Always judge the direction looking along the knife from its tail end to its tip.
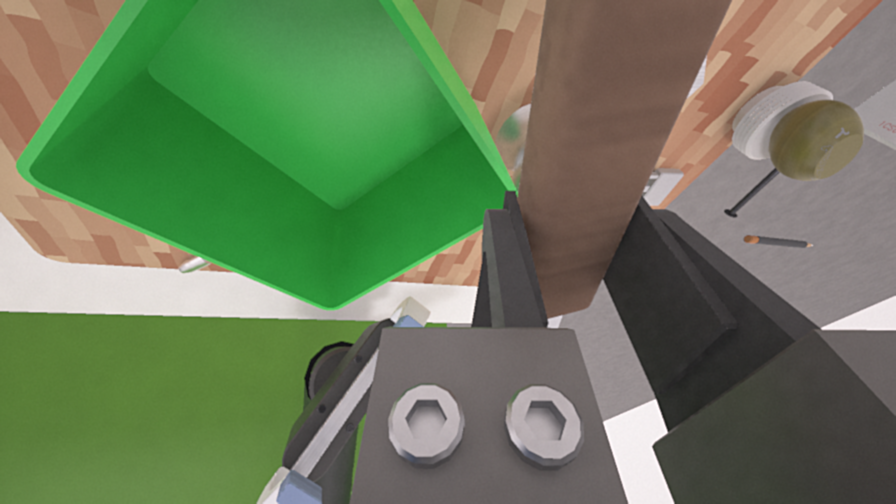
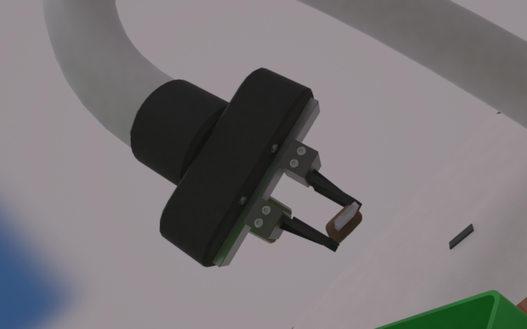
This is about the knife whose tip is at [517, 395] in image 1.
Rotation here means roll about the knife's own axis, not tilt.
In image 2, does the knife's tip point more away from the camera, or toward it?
toward

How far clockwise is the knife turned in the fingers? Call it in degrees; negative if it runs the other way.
-16
